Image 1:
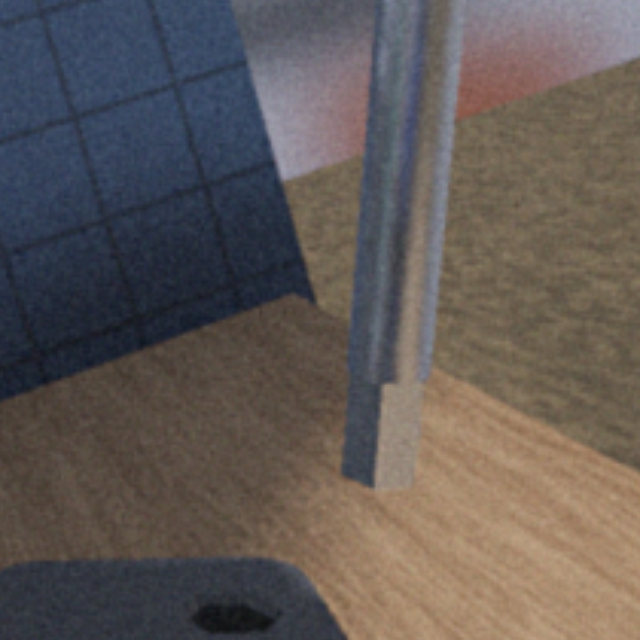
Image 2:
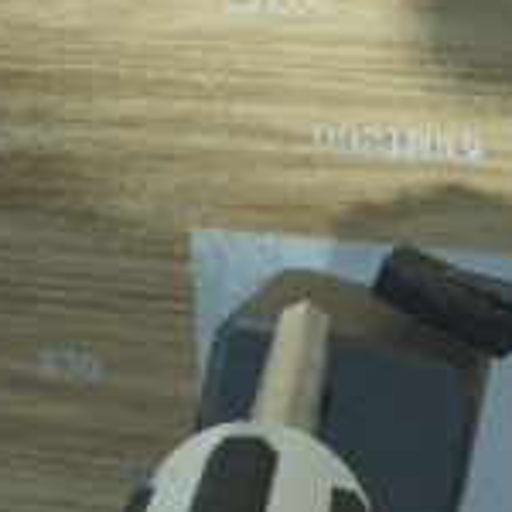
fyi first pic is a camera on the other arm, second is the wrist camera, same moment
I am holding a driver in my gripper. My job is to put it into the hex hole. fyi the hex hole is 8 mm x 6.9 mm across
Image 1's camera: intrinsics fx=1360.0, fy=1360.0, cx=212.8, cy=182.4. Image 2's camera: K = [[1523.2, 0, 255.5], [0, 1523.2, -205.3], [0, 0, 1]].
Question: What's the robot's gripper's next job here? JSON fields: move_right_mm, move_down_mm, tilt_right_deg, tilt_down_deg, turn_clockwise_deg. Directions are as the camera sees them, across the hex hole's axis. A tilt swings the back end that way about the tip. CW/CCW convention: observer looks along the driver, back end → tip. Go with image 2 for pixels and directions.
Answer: {"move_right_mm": -3.0, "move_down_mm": 12.2, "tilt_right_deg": -7, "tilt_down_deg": -3, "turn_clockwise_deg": 6}
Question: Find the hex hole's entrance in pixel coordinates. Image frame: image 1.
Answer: (230, 612)
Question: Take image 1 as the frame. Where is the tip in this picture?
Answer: (378, 476)
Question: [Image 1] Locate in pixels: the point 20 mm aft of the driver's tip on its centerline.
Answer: (398, 258)
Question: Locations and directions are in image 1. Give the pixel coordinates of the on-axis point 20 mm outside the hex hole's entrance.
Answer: (242, 388)
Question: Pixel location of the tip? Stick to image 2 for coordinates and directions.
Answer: (305, 326)
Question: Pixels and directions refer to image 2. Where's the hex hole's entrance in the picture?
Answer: (301, 399)
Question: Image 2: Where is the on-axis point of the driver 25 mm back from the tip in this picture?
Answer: (291, 385)
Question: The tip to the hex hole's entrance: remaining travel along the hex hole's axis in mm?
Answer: 12.2 mm
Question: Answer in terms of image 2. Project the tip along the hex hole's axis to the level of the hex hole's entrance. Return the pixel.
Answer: (321, 308)
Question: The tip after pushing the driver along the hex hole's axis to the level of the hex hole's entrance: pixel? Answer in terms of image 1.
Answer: (370, 609)
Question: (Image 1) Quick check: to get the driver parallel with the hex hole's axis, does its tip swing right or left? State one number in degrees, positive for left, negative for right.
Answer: -1
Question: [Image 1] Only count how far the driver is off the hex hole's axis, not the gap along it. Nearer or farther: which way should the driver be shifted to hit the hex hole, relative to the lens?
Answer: Nearer
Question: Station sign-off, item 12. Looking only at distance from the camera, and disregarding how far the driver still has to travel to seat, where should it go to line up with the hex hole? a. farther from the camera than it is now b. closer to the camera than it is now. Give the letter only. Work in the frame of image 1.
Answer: b
